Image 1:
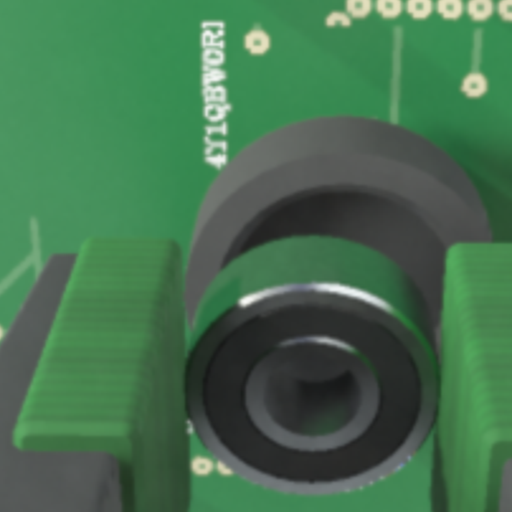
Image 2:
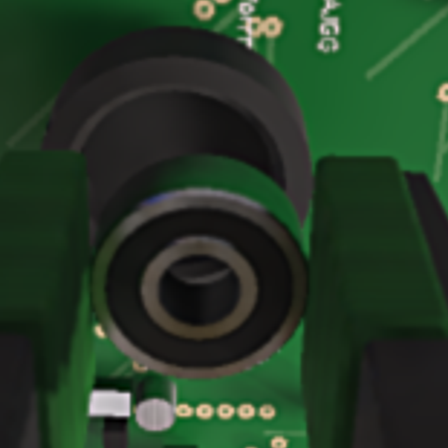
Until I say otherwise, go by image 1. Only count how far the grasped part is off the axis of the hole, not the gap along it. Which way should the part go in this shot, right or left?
It should go right.
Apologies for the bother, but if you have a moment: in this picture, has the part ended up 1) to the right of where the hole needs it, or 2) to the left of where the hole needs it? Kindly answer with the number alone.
2
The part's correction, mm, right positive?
2 mm
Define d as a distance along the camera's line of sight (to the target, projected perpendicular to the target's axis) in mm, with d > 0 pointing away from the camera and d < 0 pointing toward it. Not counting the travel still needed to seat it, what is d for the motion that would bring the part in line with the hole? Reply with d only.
1
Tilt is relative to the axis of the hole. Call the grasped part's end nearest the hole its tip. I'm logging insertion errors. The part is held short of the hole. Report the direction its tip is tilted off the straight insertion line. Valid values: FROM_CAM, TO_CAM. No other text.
TO_CAM
